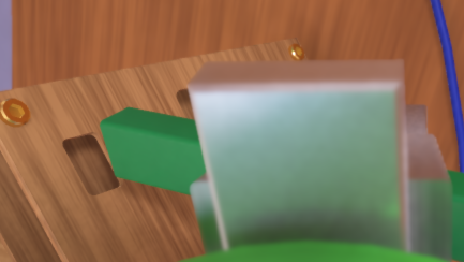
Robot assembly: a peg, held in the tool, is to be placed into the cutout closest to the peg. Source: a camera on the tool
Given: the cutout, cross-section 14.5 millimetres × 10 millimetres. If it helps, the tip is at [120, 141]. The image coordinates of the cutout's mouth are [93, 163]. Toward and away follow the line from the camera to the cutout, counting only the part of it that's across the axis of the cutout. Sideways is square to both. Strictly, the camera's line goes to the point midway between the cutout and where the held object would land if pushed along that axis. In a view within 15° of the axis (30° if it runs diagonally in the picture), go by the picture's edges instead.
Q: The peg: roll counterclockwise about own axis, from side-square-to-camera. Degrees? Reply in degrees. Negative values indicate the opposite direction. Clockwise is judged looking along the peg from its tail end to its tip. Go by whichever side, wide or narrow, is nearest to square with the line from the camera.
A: 35
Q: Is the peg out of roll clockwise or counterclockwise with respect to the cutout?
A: counterclockwise
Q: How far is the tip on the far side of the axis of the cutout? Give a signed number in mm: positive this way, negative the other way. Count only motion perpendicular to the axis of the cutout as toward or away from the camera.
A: -4
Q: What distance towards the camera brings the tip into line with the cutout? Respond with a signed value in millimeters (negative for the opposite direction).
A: -4
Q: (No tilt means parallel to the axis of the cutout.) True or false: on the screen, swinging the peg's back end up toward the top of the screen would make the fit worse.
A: False
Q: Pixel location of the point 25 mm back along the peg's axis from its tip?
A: [212, 162]
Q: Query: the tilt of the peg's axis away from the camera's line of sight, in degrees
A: 44
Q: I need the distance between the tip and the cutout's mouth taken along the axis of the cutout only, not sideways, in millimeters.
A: 18
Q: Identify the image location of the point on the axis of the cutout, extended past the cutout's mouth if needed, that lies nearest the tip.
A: [136, 137]
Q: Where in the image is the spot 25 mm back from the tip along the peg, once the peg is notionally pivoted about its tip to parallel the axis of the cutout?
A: [189, 98]
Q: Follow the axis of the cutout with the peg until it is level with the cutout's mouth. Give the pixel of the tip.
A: [78, 168]
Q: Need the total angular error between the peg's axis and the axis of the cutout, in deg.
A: 31
